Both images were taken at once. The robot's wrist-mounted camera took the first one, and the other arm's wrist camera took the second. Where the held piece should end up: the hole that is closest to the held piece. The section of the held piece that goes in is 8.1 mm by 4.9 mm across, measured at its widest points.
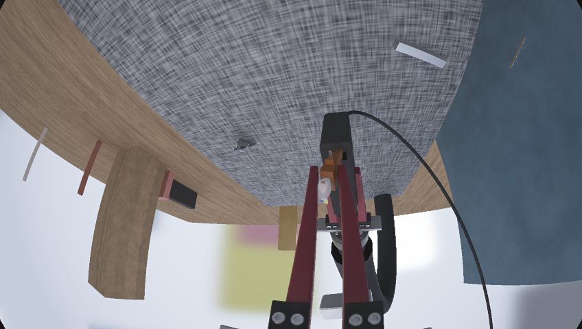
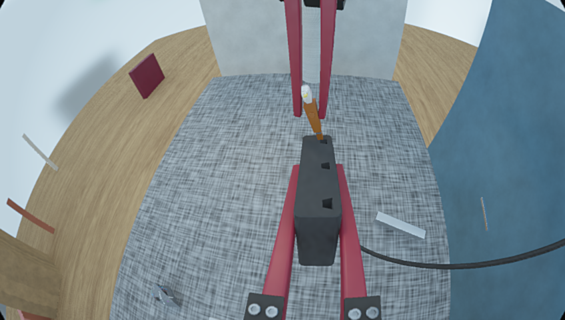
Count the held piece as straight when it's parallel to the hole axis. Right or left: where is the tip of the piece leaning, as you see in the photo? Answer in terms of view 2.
right
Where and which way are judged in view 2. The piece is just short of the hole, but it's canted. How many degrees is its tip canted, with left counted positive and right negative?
-14°
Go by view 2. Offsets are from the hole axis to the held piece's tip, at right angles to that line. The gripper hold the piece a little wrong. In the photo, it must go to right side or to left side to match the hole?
Right side
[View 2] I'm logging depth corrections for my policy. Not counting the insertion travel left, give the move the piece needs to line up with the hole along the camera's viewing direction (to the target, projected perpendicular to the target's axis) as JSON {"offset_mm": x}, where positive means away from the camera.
{"offset_mm": -5.3}
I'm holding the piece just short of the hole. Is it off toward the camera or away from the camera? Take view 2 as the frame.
It's off away from the camera.
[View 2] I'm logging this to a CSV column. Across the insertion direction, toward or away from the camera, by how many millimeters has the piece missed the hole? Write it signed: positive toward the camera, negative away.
-5.3
